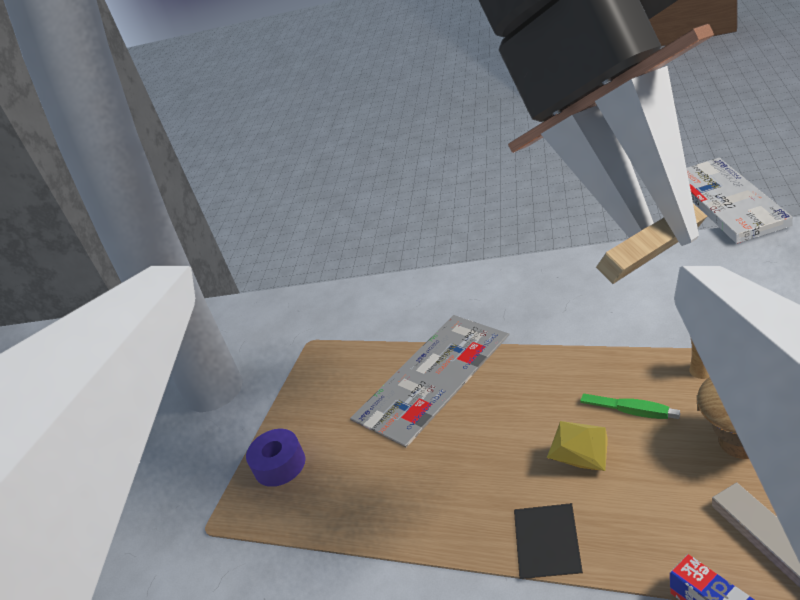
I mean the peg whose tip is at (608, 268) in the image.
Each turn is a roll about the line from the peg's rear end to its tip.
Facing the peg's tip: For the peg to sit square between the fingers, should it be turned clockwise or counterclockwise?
Clockwise
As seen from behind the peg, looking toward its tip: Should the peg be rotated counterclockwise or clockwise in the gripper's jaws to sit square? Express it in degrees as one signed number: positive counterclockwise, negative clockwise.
26.2
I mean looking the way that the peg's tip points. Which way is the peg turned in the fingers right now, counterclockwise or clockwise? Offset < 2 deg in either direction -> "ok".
Clockwise
